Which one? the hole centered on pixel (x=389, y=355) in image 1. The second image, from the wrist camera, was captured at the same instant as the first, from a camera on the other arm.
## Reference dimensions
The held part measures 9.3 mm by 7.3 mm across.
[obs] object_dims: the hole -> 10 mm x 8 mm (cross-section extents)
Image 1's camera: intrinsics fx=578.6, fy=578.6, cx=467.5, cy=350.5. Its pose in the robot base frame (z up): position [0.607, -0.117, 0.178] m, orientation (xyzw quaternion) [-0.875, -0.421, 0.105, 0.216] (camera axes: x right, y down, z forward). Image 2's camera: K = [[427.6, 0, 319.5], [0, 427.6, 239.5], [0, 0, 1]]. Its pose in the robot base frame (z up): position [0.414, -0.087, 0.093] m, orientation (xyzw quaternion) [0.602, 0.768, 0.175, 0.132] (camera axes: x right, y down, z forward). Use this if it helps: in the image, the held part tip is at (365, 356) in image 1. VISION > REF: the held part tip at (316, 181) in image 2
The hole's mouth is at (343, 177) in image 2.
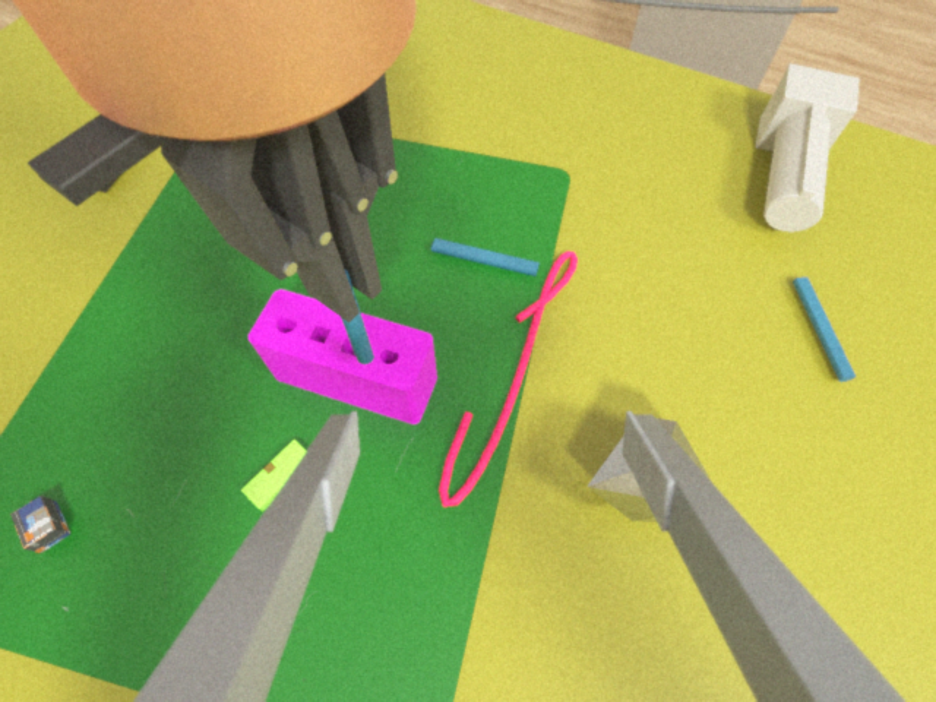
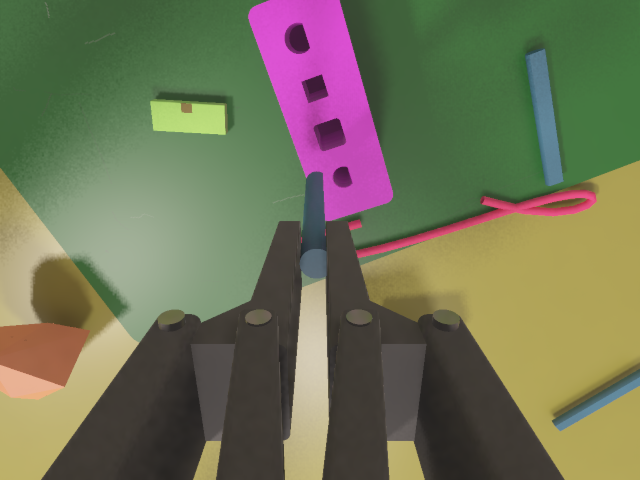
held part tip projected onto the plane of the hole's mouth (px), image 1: (370, 369)
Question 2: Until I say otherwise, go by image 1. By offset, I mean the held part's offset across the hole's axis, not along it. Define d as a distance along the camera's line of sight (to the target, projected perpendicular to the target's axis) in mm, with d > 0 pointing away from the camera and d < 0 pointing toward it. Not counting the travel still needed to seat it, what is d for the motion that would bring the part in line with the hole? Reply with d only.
4.7
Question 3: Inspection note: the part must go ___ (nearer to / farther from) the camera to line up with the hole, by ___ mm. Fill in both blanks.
Farther from, 4.7 mm
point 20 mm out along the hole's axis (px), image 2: (346, 191)
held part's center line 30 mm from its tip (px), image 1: (355, 326)
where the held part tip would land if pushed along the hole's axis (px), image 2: (316, 171)
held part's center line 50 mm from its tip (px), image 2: (316, 228)
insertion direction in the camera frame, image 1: [0.00, 0.47, 0.88]
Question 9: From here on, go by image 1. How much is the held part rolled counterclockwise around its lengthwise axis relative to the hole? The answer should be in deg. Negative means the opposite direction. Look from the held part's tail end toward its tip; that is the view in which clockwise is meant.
-19
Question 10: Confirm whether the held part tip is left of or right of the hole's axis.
left
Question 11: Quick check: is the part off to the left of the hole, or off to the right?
It's off to the left.
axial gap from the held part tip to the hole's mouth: 15.3 mm
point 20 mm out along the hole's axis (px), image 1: (384, 337)
